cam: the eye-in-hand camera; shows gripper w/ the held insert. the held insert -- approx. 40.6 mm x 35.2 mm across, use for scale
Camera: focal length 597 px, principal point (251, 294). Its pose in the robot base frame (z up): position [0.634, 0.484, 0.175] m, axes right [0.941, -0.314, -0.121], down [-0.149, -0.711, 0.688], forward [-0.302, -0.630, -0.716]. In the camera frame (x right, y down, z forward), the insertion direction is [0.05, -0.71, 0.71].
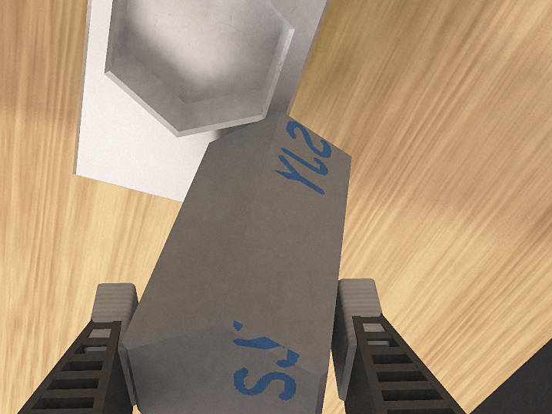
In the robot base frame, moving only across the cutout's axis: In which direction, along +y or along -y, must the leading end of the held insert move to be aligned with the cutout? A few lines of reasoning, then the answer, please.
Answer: Move right ≈ -23.4 mm, along [0.90, -0.43, -0.08]
Move to the far side ≈ -28.6 mm, along [-0.43, -0.90, -0.01]
y: -23.4 × -0.43 + -28.6 × -0.9 = 35.8 mm
So: +y
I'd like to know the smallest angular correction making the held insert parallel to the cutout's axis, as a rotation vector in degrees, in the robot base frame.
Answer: [3, 7, 0]
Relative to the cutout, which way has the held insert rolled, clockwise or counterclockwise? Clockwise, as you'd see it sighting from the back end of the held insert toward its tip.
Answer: Counterclockwise
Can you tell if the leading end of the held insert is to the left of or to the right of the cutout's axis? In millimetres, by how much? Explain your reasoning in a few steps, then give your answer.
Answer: Tip at (278, 181), cutout at (196, 52)
Gap along the axis ≈ 4.5 mm
Pushed straight in, it lands at (278, 171)
Its miss has a component of 95.7 px right
Scale that way ≈ 4.09 px/mm
Offset = 95.7 / 4.09 = 23.4 mm
So: Right, 23.4 mm
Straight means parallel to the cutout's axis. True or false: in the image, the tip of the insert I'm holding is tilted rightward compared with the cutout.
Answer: True
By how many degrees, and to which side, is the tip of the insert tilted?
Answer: 7° to the right
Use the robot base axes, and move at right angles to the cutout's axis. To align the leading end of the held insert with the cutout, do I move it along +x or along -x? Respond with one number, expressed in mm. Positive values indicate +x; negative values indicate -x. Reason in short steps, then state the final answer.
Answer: Move right ≈ -23.4 mm, along [0.90, -0.43, -0.08]
Move to the far side ≈ -28.6 mm, along [-0.43, -0.90, -0.01]
x: -23.4 × 0.9 + -28.6 × -0.43 = -8.8 mm
So: -8.8
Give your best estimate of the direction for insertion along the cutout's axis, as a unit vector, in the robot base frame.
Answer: [-0.06, 0.04, -1.00]
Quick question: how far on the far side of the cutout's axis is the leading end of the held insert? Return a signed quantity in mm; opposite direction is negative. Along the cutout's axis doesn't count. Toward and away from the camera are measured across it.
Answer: 28.6
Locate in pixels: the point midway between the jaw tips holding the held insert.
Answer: (237, 310)
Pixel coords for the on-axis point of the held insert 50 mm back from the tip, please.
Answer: (242, 322)
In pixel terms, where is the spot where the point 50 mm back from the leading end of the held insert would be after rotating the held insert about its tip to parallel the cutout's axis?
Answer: (275, 326)
